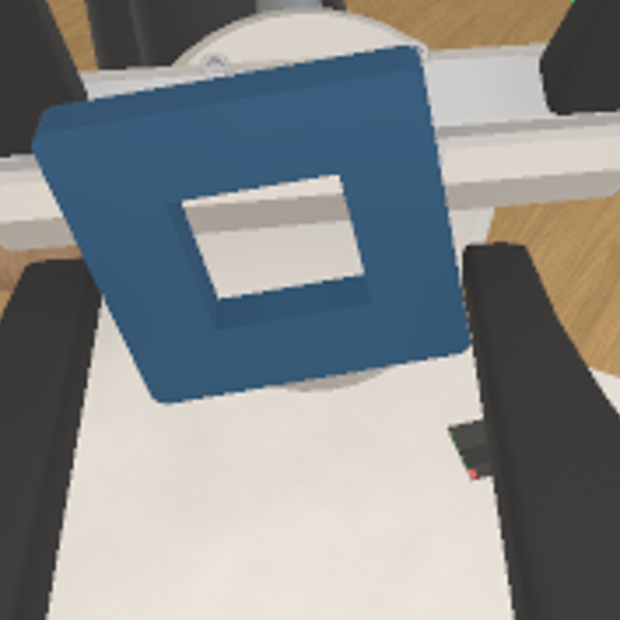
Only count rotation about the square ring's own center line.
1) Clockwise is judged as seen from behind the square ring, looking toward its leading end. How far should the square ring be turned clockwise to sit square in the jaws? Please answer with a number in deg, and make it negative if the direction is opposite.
10

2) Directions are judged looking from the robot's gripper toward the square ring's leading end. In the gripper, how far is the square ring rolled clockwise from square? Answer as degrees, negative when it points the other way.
-10

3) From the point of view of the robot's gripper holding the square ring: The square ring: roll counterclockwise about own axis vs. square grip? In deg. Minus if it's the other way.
10

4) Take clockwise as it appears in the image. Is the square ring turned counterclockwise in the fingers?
yes
